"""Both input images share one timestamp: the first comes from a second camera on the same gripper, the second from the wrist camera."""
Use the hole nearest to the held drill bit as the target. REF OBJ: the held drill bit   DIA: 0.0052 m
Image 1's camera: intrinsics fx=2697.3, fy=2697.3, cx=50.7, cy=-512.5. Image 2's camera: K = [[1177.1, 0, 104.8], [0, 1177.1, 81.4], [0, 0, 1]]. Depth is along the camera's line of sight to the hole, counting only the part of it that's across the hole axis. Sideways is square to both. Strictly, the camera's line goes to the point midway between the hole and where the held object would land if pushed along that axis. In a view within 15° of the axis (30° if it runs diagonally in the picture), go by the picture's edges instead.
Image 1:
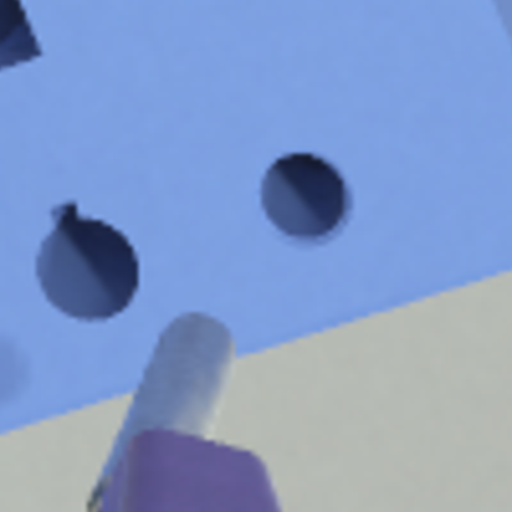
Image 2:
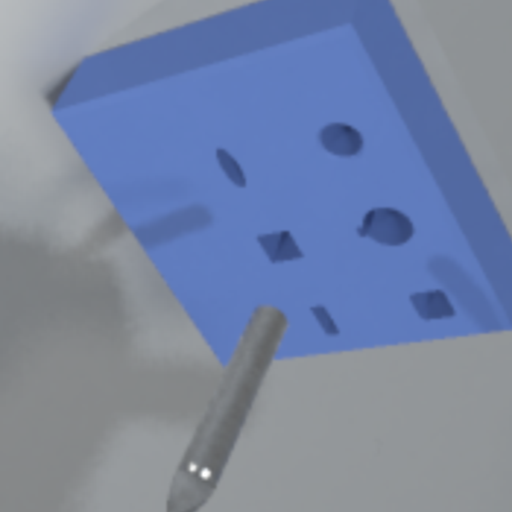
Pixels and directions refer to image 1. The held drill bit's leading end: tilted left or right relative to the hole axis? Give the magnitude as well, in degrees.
left, 1°

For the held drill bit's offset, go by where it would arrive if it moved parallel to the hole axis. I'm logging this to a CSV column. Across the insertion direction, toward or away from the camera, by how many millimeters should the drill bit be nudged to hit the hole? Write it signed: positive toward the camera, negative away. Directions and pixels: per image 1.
-2

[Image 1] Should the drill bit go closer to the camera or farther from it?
Farther

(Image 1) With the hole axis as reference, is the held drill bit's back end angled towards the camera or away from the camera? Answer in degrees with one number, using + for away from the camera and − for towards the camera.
-5

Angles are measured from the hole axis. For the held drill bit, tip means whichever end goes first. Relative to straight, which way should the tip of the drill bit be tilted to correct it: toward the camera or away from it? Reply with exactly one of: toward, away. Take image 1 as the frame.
toward
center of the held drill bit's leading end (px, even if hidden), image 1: [198, 350]
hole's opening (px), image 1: [301, 198]
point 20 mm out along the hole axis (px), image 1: [265, 292]
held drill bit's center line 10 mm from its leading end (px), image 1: [178, 401]
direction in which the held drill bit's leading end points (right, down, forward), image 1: [0.18, 0.00, 0.98]
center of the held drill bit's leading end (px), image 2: [271, 316]
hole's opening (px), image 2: [340, 142]
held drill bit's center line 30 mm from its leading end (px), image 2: [193, 485]
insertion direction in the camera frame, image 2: [0.34, -0.58, 0.74]
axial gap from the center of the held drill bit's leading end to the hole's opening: 37 mm
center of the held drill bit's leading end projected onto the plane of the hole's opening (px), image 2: [325, 150]
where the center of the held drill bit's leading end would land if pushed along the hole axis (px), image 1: [277, 165]
